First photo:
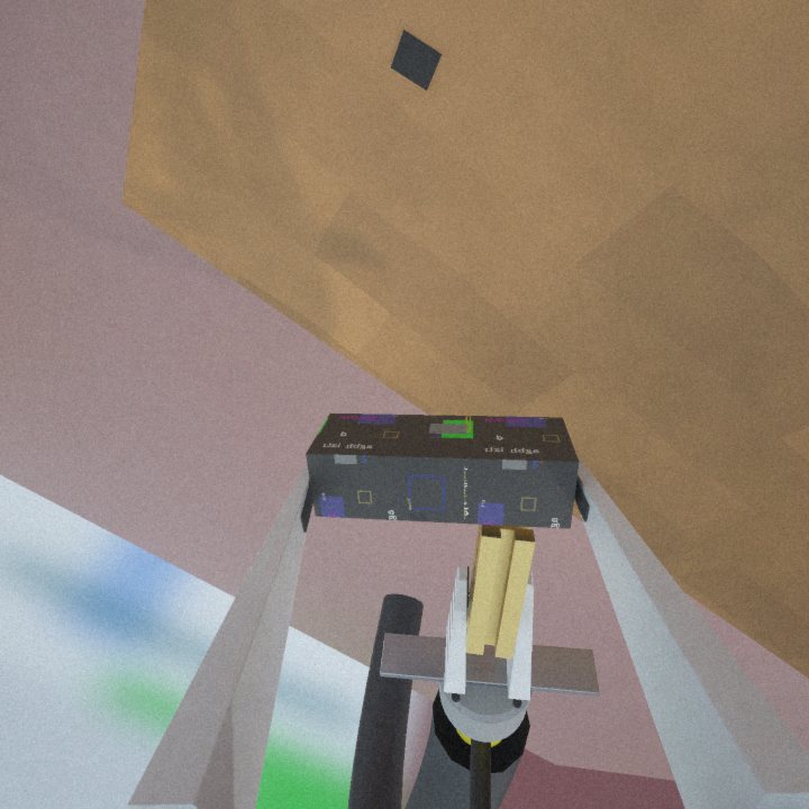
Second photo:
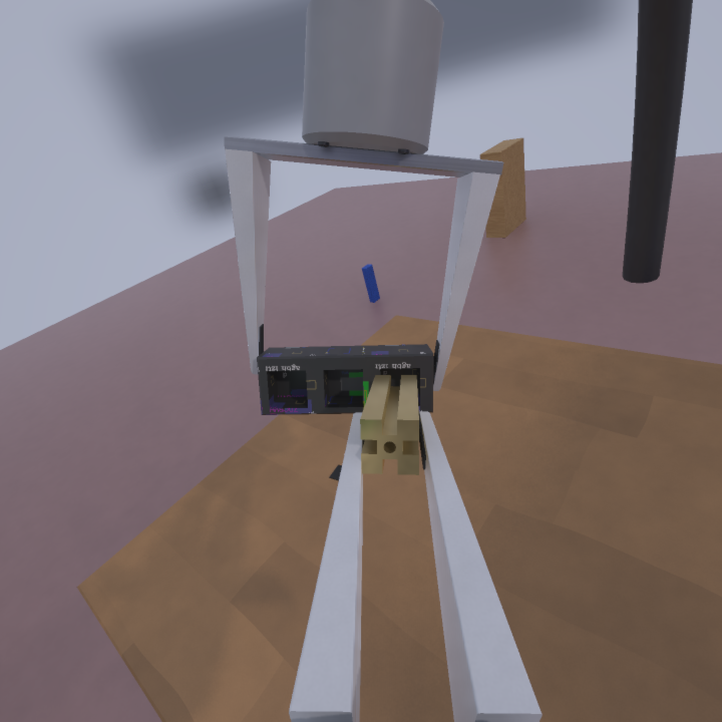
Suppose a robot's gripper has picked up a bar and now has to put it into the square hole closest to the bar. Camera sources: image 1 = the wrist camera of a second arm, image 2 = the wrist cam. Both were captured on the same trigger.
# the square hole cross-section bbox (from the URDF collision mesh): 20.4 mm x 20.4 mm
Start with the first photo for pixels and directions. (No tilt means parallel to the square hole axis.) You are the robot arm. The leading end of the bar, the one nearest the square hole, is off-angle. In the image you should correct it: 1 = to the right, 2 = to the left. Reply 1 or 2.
2

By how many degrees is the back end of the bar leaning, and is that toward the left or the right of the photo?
5°, toward the left.

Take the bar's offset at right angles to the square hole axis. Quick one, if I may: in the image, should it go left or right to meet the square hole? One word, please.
right

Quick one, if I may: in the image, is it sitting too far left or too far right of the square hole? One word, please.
left
